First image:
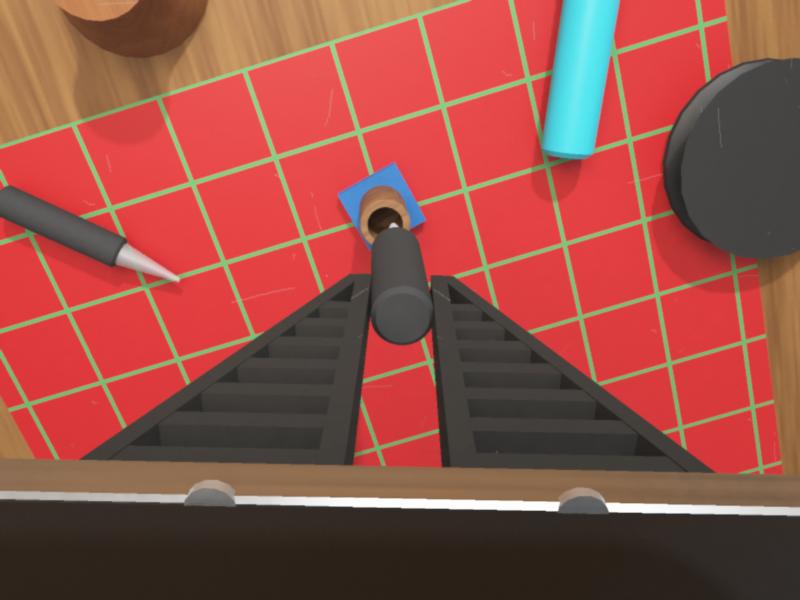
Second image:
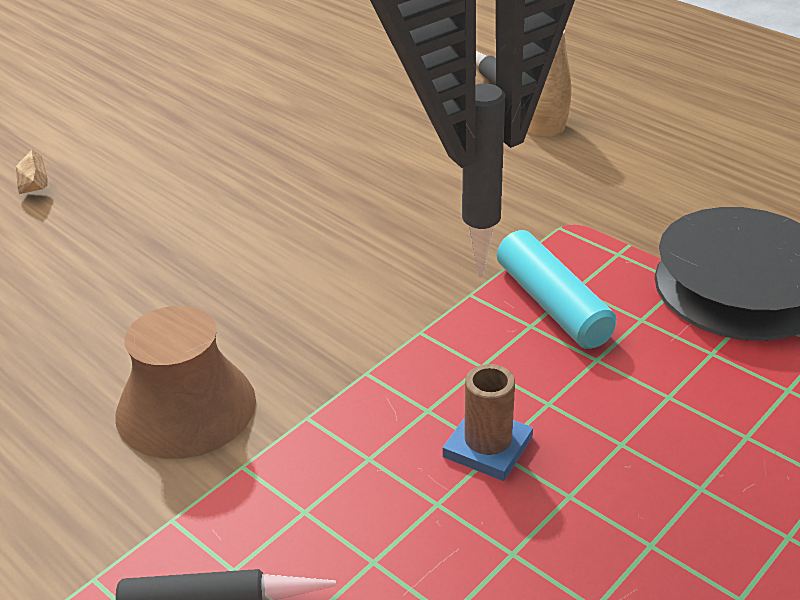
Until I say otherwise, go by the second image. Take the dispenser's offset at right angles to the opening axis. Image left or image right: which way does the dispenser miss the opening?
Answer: Image left
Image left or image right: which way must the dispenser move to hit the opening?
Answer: Image right
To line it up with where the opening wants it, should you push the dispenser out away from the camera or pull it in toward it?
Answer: Pull in
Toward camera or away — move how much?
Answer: 7.2 mm toward the camera.
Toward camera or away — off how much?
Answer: 7.2 mm away from the camera.
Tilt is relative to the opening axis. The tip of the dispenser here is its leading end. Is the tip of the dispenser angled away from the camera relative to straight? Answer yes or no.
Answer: yes
